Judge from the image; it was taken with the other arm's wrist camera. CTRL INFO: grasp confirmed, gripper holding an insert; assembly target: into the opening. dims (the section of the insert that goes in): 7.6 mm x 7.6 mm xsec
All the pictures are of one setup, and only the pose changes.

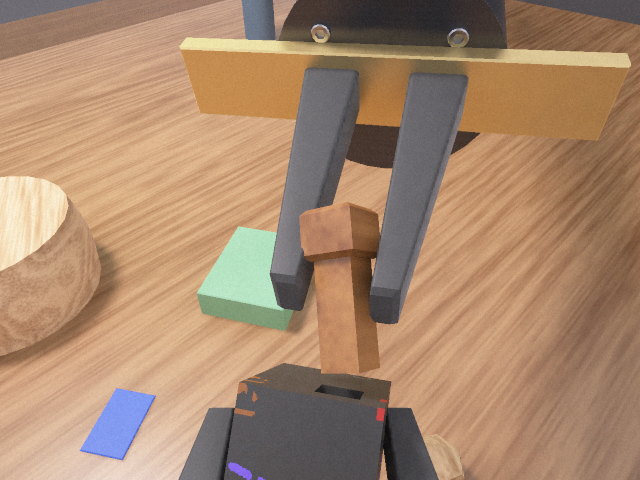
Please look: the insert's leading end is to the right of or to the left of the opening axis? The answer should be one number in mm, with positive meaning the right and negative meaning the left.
1.4

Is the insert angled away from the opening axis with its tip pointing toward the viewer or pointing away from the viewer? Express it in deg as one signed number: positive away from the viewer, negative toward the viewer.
-1.3

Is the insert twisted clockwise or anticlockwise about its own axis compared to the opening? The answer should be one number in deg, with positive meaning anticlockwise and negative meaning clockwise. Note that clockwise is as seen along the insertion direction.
-23.5

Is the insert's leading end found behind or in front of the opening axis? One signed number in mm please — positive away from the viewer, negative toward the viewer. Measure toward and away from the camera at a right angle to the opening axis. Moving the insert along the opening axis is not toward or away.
-0.5

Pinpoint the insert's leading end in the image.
(351, 370)

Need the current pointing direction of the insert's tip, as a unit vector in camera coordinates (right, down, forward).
[0.07, 0.99, -0.15]

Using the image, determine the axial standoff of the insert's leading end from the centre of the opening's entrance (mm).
4.0 mm

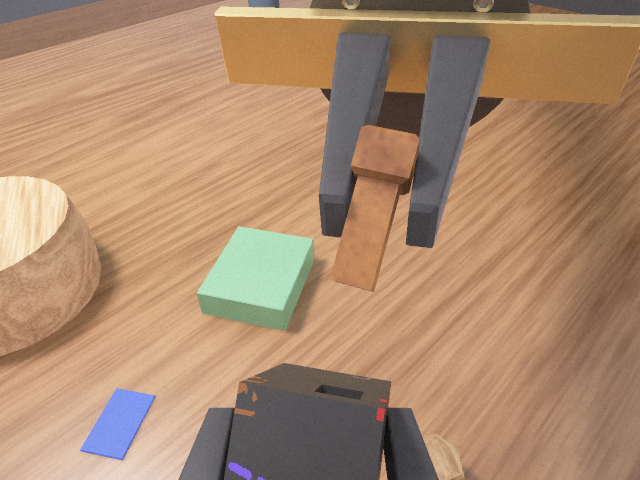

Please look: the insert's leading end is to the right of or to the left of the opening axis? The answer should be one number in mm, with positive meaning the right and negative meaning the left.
-0.2

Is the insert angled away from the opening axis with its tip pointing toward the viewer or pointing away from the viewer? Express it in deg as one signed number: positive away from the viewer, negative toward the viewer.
0.6

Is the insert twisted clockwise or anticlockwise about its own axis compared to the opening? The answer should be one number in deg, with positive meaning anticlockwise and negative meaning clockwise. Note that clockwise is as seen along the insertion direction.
0.0

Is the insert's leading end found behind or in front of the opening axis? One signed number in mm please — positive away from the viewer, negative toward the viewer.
1.4

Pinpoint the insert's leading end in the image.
(352, 286)

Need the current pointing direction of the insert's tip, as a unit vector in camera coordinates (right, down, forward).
[-0.27, 0.96, -0.09]

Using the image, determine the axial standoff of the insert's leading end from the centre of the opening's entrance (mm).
18.7 mm

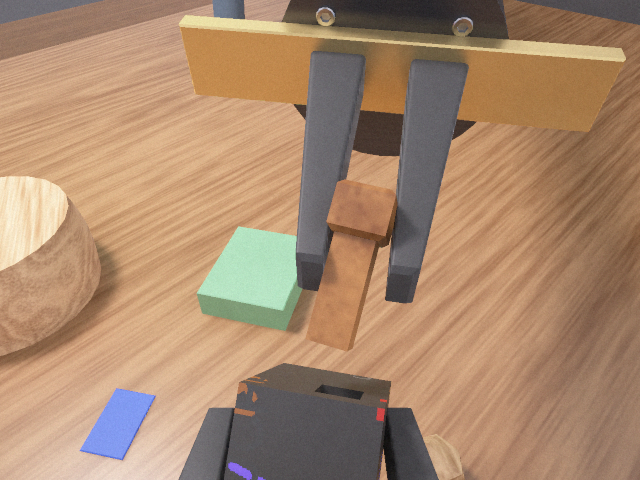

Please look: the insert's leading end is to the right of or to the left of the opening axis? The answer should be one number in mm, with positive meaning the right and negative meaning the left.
-2.9

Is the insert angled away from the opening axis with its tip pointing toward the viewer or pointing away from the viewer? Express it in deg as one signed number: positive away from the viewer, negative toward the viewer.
0.7

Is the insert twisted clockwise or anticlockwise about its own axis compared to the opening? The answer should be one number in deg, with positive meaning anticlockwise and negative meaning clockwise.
-0.9

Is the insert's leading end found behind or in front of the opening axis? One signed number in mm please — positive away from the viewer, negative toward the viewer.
0.4

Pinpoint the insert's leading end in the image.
(329, 343)

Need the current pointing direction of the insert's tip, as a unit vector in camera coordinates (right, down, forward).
[-0.26, 0.96, -0.09]

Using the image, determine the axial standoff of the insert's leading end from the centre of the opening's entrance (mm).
7.9 mm

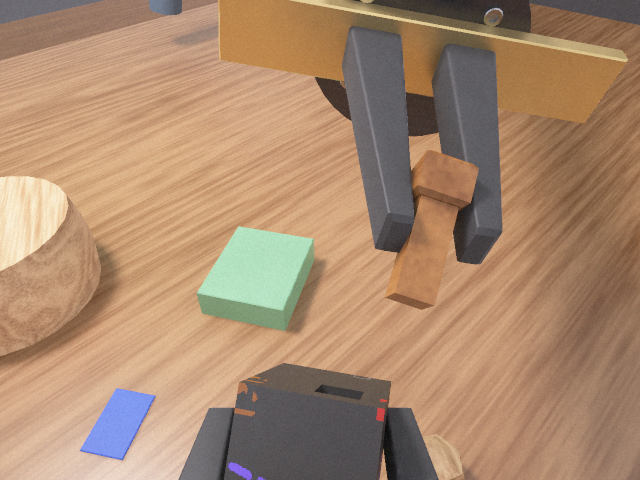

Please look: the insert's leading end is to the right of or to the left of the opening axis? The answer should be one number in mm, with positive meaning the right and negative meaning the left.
10.2

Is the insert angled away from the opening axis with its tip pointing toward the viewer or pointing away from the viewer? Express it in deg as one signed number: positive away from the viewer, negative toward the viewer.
-10.0

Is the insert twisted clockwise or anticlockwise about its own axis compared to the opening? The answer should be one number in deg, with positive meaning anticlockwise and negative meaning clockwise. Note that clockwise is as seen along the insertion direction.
15.2

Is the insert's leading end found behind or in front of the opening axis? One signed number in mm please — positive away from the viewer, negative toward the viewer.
4.7

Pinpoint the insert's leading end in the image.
(408, 301)

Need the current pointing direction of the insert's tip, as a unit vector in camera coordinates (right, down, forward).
[-0.30, 0.92, -0.26]

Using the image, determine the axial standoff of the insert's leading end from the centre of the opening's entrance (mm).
17.4 mm

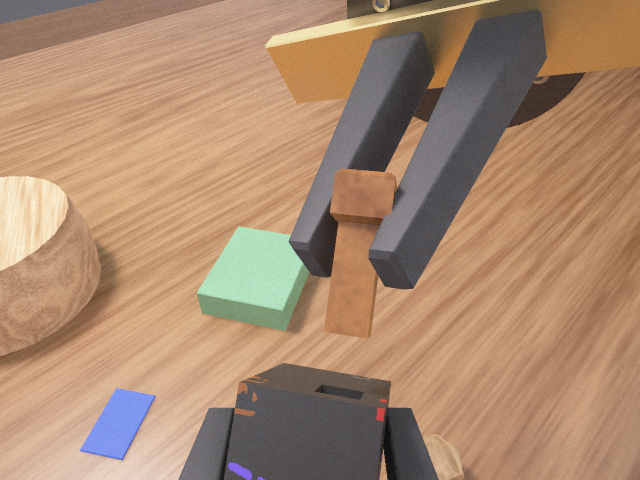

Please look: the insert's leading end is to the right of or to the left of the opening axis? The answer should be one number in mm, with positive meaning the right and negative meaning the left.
0.1

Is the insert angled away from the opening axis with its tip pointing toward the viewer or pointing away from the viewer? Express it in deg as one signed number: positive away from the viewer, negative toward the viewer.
0.2

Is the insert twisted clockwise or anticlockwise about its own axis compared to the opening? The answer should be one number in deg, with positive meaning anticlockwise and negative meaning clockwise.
0.0

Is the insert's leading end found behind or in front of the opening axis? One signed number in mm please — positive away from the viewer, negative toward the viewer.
0.0

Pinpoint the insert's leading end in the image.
(348, 334)

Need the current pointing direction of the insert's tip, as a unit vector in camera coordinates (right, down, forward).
[-0.14, 0.98, -0.11]

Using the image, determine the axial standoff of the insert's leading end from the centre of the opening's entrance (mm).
10.1 mm

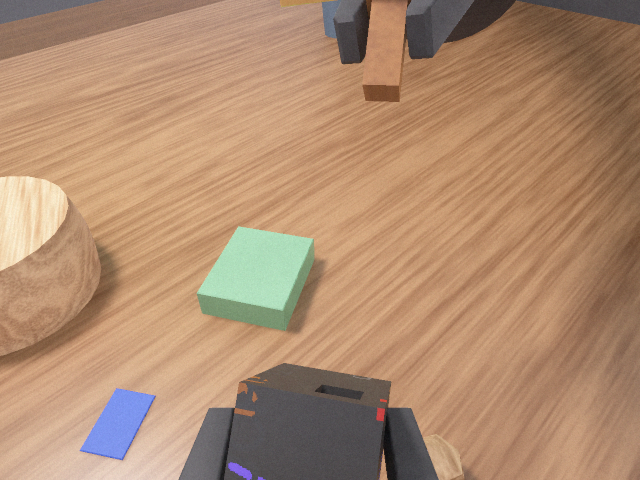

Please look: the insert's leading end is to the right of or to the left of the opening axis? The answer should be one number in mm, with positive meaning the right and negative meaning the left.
0.4

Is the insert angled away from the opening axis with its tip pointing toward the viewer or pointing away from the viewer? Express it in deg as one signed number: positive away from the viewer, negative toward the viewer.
-1.9

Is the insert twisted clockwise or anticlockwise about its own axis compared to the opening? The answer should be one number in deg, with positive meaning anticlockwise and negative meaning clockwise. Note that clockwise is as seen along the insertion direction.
-0.3

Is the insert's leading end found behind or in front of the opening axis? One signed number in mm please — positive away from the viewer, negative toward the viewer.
11.7

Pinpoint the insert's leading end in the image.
(381, 93)

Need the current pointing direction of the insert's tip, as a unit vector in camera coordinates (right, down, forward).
[-0.12, 0.98, -0.15]

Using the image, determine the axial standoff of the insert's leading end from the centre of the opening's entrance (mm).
60.5 mm

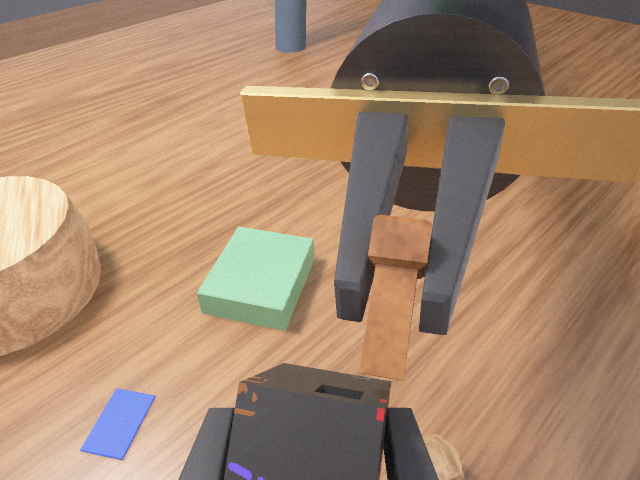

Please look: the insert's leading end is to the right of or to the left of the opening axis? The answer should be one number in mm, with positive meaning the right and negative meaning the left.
7.0

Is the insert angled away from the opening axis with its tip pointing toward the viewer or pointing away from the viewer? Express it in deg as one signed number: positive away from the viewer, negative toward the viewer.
-8.6

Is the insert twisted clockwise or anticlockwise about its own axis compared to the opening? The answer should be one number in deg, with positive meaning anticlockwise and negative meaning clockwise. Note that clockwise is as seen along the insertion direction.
-1.2

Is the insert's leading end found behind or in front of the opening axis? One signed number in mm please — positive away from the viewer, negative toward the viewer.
1.7

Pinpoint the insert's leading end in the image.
(382, 376)

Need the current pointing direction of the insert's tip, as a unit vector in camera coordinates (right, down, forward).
[-0.18, 0.95, -0.26]

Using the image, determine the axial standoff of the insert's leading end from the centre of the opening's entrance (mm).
3.4 mm

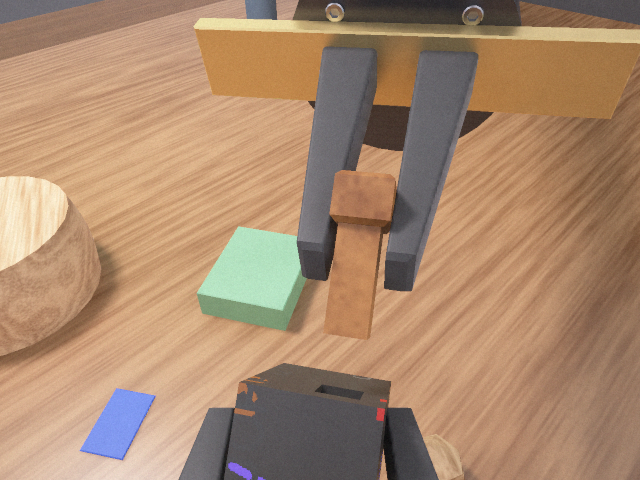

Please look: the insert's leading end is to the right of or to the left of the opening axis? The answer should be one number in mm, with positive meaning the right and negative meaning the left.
0.0

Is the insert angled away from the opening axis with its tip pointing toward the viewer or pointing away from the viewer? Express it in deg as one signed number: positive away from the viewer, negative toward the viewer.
0.0

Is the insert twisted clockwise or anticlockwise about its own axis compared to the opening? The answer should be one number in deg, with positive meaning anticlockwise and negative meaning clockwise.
0.0

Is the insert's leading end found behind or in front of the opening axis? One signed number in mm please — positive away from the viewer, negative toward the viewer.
0.0

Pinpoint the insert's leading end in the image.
(347, 335)

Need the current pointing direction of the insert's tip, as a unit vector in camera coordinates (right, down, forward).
[-0.14, 0.98, -0.11]

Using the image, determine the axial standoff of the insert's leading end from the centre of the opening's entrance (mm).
9.8 mm
